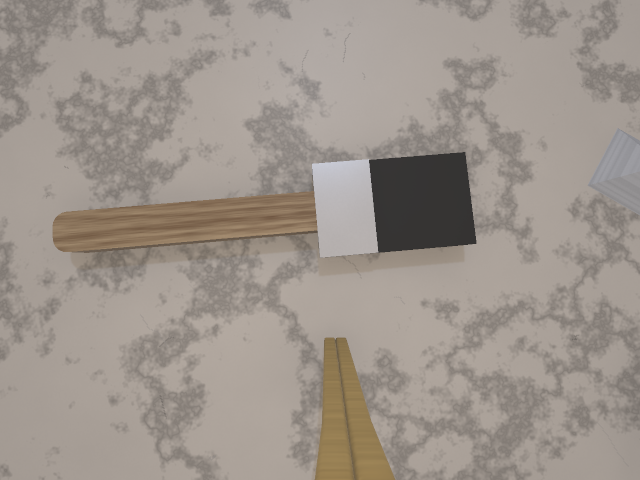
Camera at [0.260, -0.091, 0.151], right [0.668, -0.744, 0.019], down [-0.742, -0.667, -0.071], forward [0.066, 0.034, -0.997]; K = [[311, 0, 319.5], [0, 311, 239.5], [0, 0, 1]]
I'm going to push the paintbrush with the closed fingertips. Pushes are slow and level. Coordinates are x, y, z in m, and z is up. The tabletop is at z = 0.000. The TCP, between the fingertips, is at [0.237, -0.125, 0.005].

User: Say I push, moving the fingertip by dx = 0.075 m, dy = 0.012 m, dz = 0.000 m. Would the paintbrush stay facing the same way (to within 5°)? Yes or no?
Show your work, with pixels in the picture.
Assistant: The push goes from [334, 349] to [420, 210].
In the picture, it goes mostly up.
The center of mass is at [305, 213].
The push's line passes right of the center of mass.
Pushing up, right of the center of mass, turns it counterclockwise.
Answer: No
